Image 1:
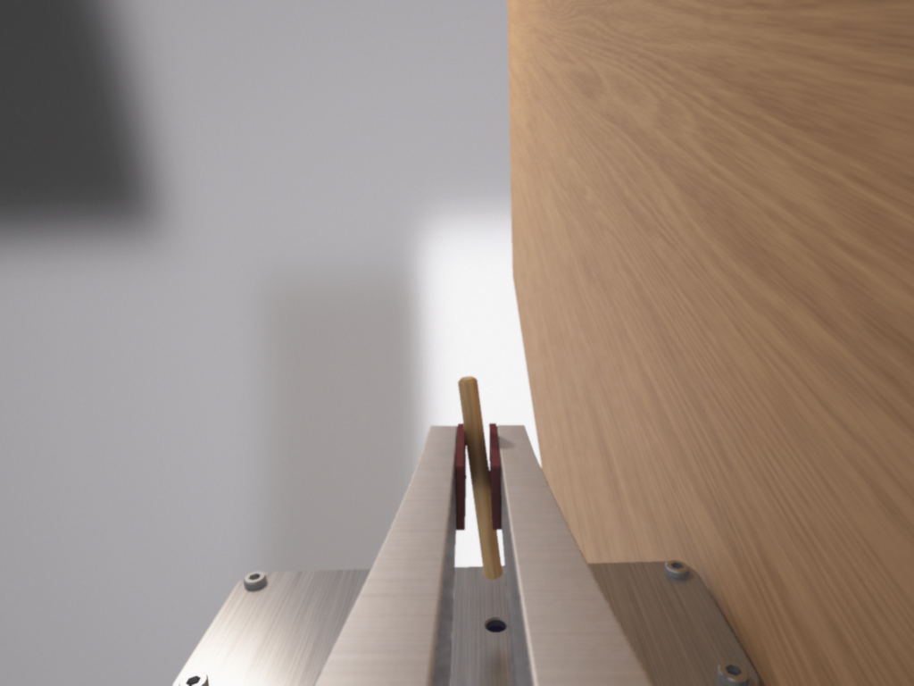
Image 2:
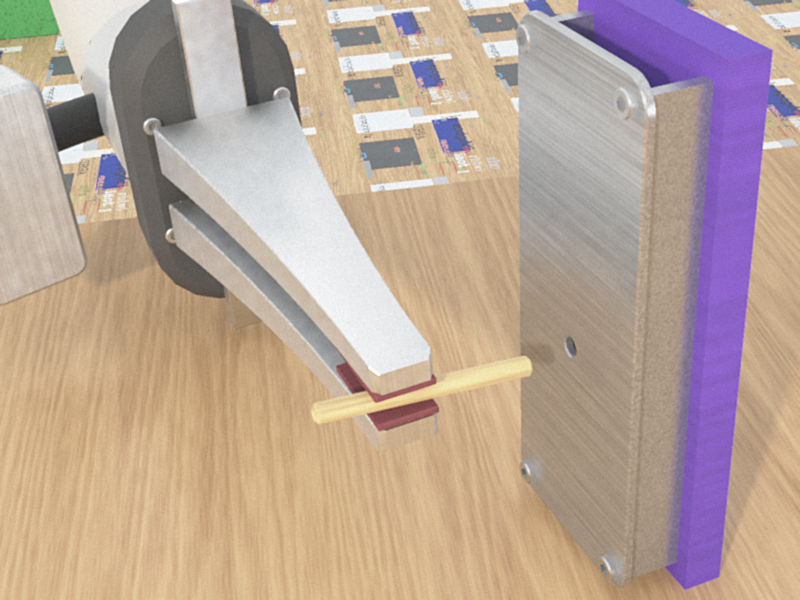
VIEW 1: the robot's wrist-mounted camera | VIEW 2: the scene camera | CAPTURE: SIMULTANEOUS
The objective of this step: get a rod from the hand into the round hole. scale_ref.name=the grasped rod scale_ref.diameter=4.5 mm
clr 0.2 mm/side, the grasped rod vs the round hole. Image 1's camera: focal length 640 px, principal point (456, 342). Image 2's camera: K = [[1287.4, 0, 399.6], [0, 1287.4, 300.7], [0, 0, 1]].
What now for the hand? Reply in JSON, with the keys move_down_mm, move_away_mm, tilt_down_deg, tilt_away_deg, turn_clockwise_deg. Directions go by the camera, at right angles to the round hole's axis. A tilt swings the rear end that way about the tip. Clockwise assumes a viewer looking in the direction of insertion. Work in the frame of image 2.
{"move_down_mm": -1.4, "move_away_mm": 2.0, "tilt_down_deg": 4, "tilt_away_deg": 3, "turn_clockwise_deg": 0}
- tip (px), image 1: (493, 576)
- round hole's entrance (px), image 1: (496, 624)
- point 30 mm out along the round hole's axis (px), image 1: (491, 508)
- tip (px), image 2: (529, 365)
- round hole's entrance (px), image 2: (570, 346)
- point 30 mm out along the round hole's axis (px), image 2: (445, 383)
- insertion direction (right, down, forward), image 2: [0.92, -0.25, 0.31]
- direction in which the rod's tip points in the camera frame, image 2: [0.92, -0.18, 0.35]
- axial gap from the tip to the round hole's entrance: 11 mm
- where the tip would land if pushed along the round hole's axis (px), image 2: (575, 351)
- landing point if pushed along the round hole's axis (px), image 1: (495, 618)
